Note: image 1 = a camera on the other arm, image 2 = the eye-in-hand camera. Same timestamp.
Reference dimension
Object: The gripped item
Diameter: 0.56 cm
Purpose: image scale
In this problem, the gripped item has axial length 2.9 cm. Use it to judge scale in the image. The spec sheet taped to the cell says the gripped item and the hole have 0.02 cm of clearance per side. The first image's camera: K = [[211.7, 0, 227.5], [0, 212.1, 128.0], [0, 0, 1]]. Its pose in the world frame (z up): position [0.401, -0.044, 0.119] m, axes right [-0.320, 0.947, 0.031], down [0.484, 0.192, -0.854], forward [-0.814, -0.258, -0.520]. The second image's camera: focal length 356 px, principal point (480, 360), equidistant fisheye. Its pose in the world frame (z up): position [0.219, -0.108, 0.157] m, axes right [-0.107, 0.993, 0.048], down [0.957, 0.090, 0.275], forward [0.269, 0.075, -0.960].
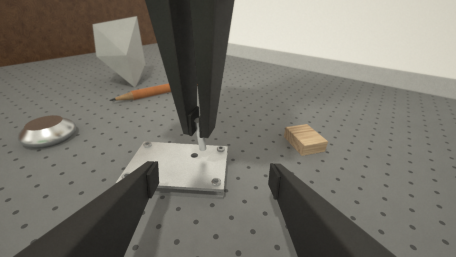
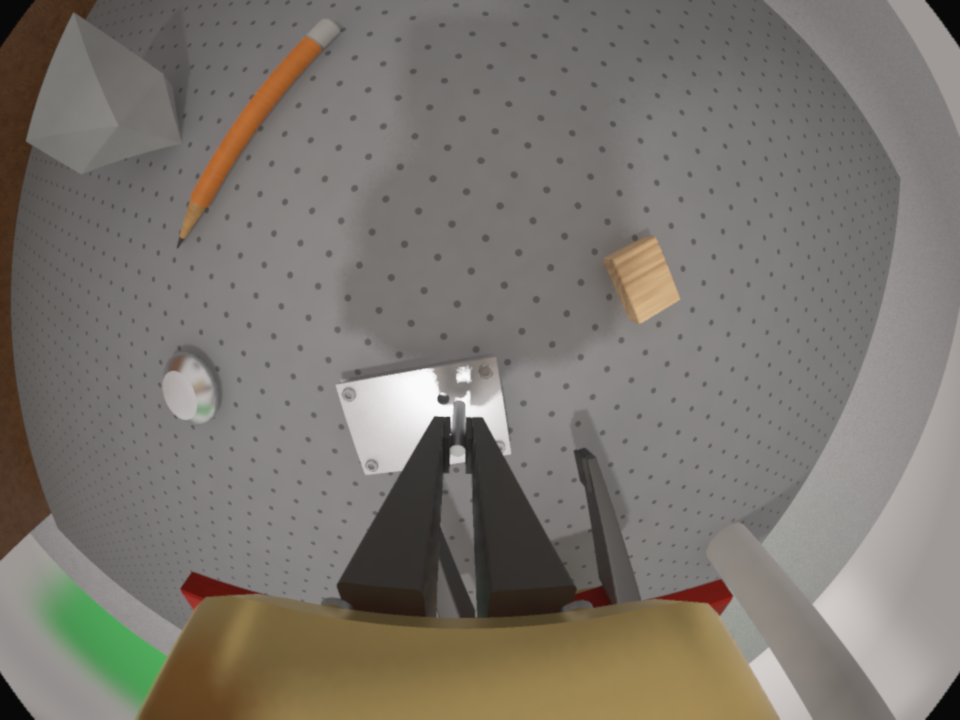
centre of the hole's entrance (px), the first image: (194, 155)
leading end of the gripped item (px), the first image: (202, 148)
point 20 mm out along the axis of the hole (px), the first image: (193, 134)
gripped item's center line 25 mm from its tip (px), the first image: (198, 124)
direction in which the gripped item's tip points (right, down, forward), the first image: [0.04, 0.74, 0.67]
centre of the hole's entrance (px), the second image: (443, 399)
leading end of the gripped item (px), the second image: (459, 405)
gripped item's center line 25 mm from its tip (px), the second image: (457, 443)
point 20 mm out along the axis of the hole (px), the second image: (440, 418)
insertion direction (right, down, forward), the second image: [-0.05, -0.27, 0.96]
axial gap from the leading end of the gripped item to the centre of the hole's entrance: 0.0081 m
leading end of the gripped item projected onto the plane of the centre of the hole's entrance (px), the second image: (459, 398)
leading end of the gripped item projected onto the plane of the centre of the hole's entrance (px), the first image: (203, 156)
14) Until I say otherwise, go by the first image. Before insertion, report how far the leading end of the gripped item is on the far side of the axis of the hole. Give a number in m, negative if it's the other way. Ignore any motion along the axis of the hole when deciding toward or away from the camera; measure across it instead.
-0.0023
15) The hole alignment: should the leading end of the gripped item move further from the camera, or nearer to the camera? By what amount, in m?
further, 0.0023 m
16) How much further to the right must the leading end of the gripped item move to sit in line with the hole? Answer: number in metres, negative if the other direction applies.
-0.0071
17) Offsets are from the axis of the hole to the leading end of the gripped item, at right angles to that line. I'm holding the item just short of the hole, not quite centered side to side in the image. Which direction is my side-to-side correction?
Leftward.
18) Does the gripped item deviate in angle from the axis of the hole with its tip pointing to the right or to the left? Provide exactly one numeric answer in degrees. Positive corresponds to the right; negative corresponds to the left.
5
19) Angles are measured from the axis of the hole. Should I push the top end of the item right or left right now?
Right
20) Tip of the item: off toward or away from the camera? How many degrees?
Away, 10°
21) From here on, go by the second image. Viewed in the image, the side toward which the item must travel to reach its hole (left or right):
Left
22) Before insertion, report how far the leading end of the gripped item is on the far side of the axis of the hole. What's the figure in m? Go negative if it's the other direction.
-0.0011
